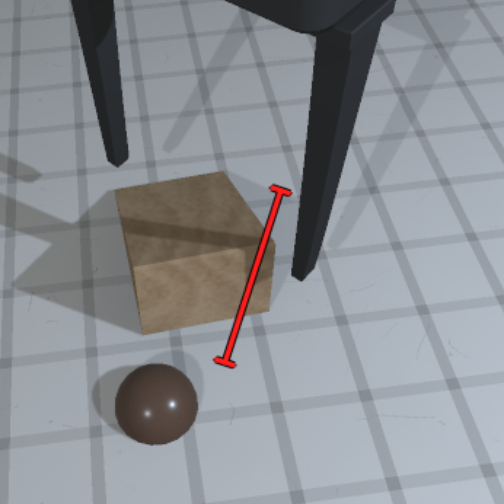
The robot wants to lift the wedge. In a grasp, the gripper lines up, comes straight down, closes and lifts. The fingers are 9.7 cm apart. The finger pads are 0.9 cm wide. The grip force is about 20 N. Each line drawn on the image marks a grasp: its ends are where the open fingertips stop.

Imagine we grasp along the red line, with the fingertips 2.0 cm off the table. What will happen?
It slips out as the fingers close.
